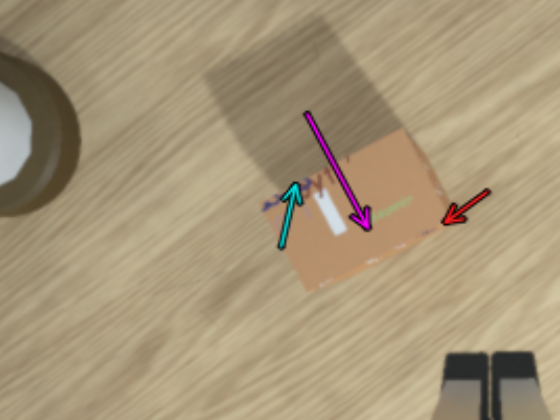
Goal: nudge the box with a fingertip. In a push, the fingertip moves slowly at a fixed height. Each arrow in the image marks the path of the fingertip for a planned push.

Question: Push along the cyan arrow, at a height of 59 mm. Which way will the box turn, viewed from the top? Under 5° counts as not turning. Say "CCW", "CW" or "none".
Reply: CW
